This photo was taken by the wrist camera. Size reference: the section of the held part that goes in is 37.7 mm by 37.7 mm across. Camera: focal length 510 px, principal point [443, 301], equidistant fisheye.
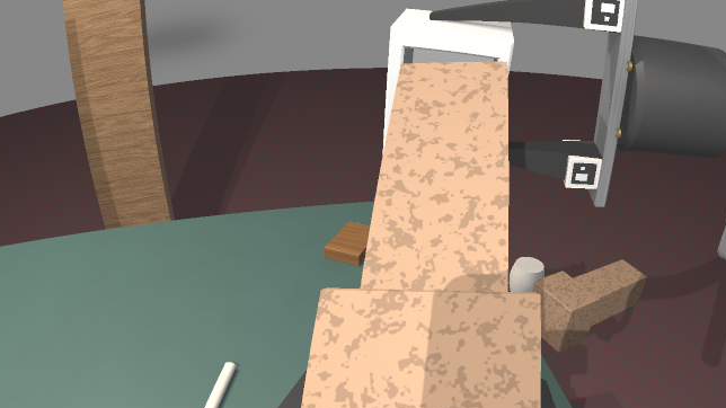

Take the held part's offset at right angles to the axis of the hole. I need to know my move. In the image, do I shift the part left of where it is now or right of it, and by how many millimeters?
Left of it, 5 mm
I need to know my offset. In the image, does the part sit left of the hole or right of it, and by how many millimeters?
Right of it, 5 mm
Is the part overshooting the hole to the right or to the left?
right
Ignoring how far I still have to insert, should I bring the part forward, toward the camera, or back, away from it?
I should bring it back.
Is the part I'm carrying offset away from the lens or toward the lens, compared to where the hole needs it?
It's offset toward the lens.
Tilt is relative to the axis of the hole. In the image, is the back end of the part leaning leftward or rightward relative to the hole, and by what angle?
Rightward, 4°
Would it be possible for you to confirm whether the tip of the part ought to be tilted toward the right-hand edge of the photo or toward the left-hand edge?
It ought to be tilted toward the right-hand edge.
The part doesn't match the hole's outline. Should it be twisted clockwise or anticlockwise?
clockwise
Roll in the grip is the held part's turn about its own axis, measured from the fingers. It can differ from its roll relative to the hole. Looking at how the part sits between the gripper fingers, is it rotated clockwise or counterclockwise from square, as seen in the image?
Counterclockwise
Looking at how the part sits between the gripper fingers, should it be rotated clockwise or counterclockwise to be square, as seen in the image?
Clockwise
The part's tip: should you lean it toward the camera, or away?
away
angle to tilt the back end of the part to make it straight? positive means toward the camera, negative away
+22°
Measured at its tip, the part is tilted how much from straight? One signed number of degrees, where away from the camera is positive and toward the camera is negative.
-22°
